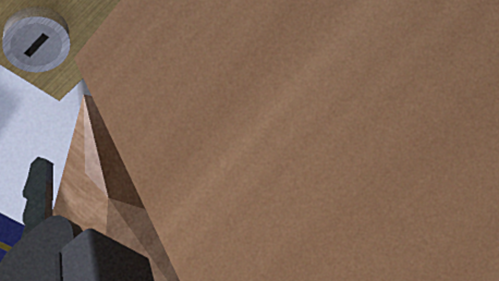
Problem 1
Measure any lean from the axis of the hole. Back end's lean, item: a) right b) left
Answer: b
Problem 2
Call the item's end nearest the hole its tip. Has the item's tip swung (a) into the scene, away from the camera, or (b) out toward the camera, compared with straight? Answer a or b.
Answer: a
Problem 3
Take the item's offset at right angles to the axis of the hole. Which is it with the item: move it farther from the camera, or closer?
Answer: Move it farther from the camera, 1.1 mm.
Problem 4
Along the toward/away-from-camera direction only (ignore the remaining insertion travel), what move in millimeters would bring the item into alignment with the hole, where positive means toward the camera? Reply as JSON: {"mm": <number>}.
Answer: {"mm": -1.1}
